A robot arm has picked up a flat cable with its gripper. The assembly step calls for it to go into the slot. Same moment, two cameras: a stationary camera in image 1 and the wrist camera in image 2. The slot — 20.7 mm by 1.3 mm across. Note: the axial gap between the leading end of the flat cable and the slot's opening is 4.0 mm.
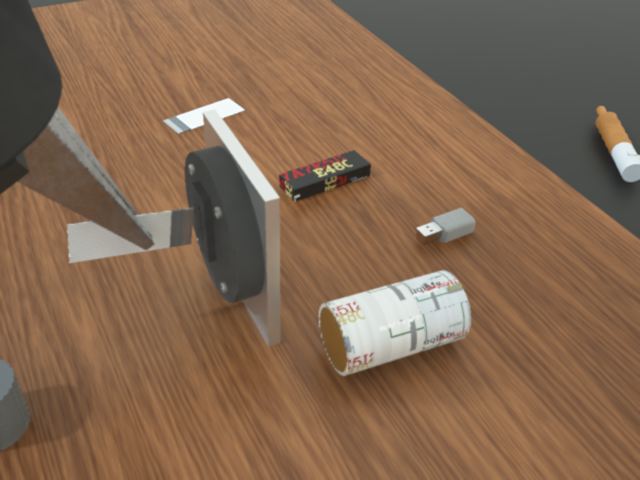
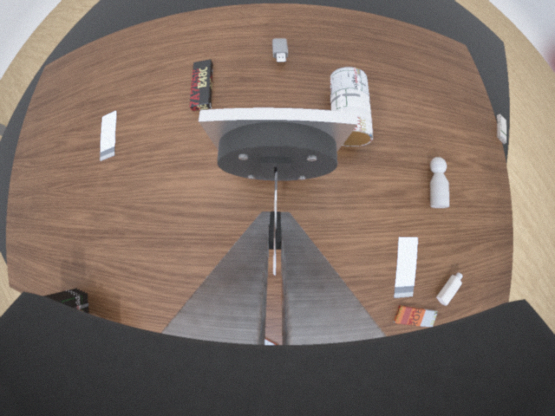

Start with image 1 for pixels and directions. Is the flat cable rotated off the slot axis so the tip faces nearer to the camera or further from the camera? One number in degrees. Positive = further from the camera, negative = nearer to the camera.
5

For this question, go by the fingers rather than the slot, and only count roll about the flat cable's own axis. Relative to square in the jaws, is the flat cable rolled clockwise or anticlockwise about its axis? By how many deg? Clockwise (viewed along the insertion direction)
Clockwise, 2°

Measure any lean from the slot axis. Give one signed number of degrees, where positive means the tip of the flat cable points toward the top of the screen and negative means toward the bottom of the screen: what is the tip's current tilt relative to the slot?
-6

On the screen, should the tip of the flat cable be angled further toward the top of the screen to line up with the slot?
Yes
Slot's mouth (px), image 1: (200, 223)
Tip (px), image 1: (192, 226)
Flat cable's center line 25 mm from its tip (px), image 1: (136, 234)
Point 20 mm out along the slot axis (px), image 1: (157, 235)
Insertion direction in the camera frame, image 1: [0.90, -0.26, 0.35]
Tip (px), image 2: (275, 178)
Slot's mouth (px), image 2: (275, 172)
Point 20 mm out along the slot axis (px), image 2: (275, 206)
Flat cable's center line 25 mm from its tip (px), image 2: (275, 222)
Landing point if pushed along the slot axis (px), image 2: (275, 172)
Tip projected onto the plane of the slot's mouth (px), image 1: (200, 223)
